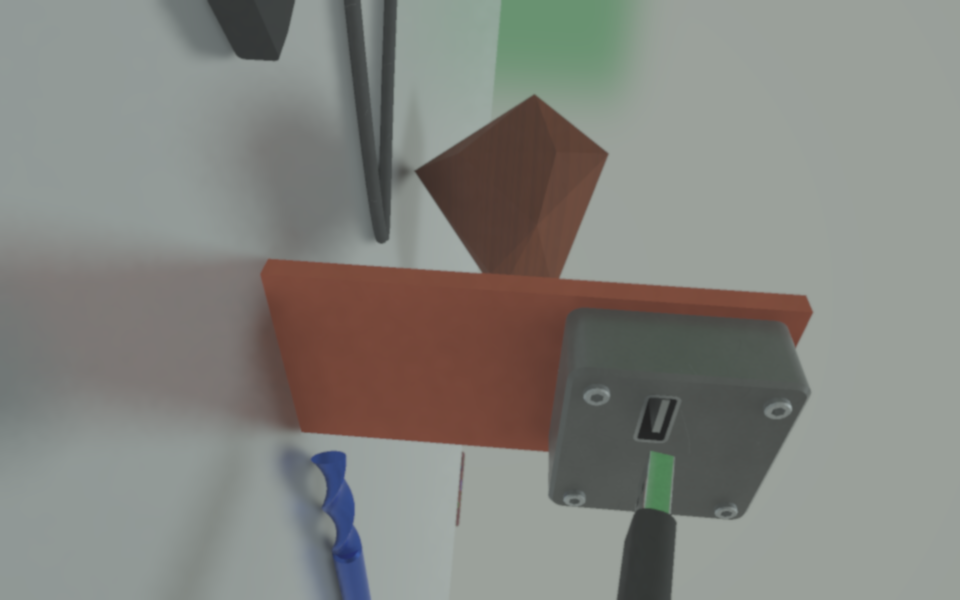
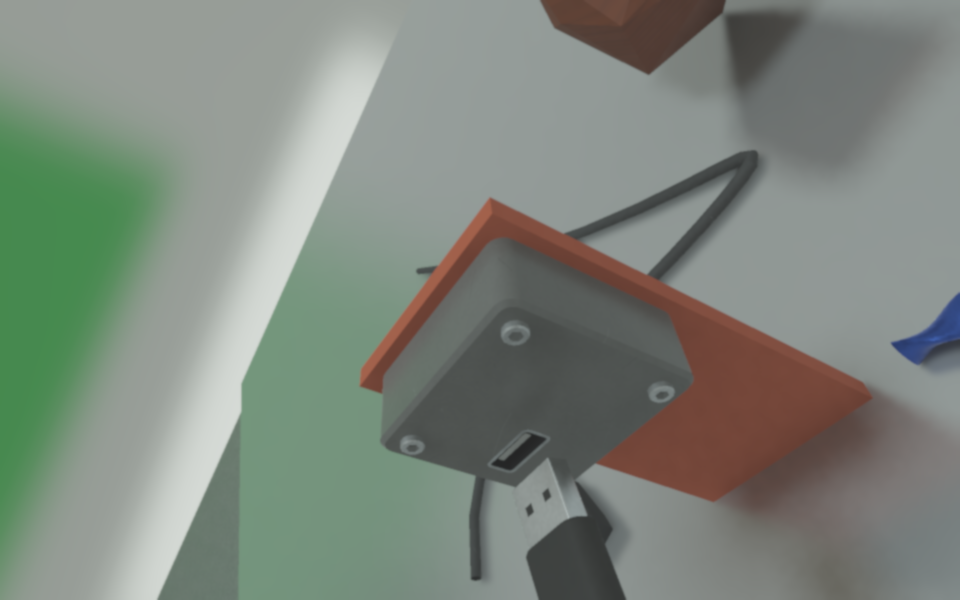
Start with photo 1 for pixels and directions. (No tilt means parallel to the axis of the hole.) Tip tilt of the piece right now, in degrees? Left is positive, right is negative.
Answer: -11°
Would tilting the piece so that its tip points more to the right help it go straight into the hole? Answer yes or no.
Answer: no
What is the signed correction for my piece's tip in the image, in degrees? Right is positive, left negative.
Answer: -11°
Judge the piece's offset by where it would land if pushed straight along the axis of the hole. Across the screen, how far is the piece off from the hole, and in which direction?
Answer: 1 mm to the left
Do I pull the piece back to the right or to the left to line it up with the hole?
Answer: right
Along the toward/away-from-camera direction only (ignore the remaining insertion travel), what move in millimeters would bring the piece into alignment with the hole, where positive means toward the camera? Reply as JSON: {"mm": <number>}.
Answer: {"mm": 5}
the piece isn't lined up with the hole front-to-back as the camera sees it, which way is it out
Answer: back, away from the camera
